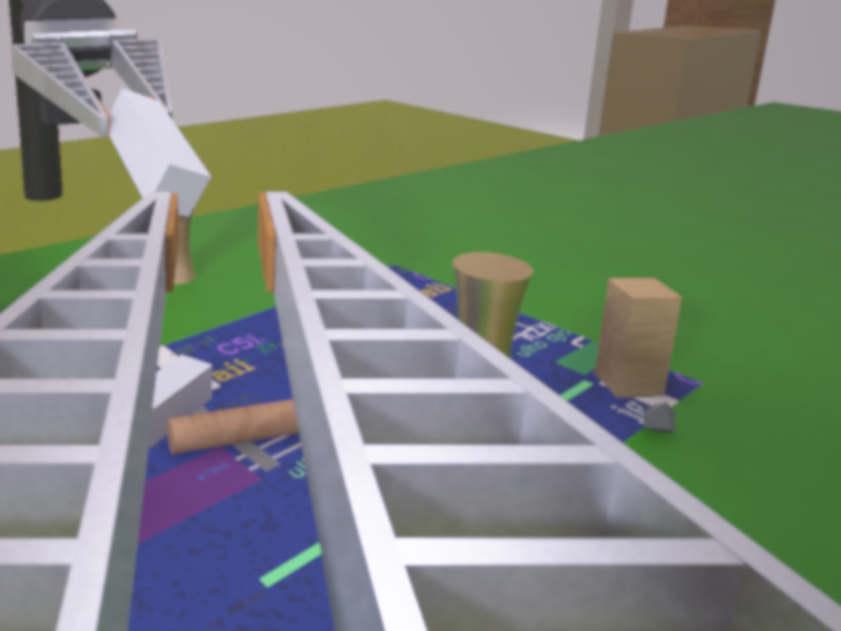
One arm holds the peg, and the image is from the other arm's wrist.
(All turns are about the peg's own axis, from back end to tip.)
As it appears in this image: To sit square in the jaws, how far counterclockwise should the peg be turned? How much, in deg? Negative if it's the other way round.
+23.8
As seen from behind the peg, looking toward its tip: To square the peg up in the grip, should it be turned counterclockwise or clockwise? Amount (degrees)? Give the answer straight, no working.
23.8° clockwise
